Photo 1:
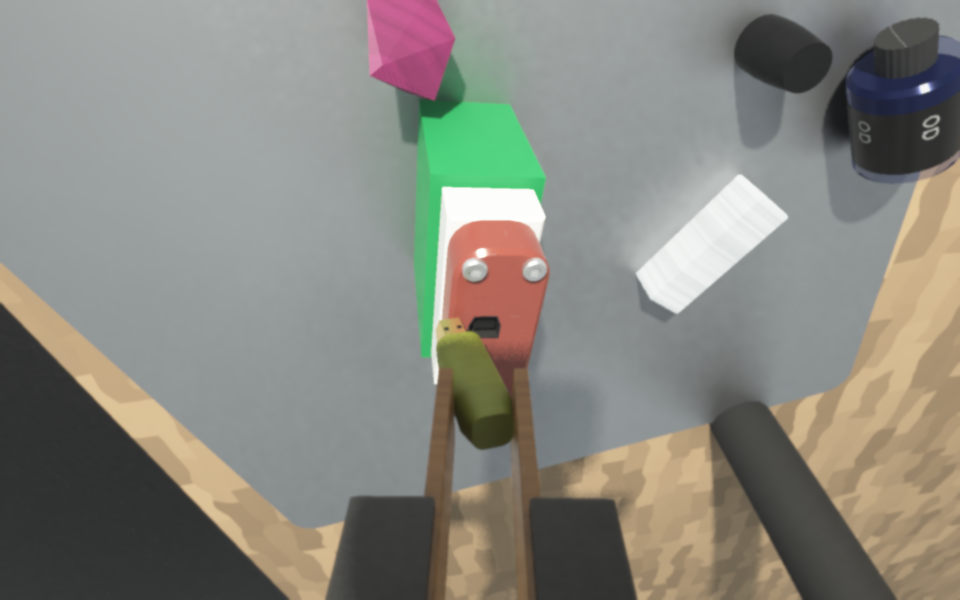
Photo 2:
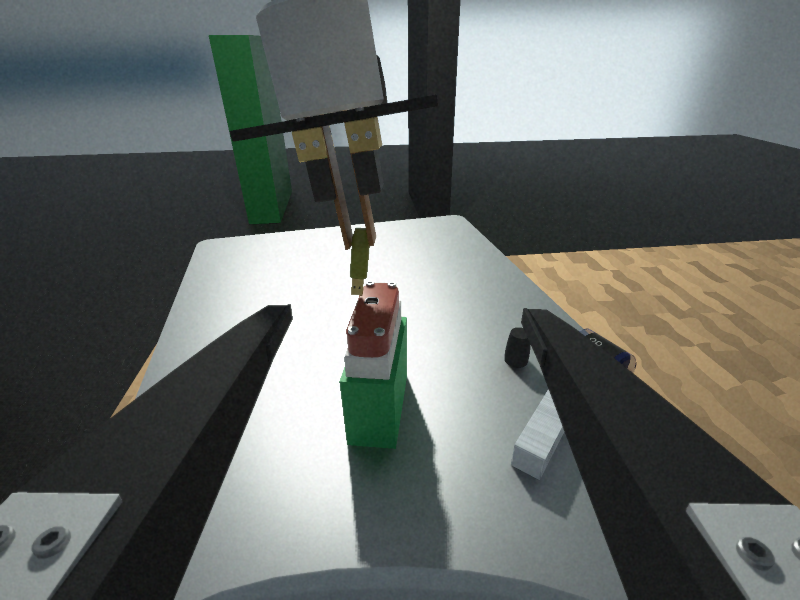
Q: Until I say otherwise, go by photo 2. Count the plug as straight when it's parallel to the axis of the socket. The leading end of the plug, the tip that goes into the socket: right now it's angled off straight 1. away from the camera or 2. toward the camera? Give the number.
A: 2

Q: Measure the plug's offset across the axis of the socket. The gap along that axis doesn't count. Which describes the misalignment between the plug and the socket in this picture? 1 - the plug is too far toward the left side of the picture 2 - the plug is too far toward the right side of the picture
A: 1

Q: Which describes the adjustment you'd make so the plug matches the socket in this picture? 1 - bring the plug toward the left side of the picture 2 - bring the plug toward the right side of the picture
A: 2

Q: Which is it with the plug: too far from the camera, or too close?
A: Too far from the camera, 4.7 mm.

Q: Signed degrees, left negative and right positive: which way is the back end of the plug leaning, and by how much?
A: +8°

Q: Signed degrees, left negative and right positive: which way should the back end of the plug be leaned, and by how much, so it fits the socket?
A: -8°

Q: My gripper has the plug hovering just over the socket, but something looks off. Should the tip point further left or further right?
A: Further right.
